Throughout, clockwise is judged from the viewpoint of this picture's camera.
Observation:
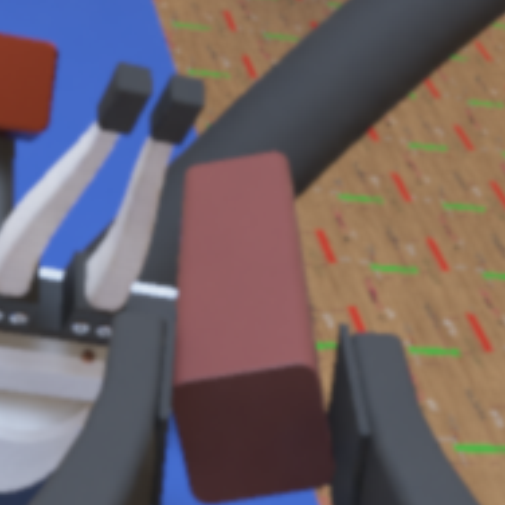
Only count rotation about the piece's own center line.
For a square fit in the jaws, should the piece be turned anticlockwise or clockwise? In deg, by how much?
clockwise, 15.5 degrees
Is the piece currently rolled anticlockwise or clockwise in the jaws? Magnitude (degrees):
anticlockwise, 15.5 degrees
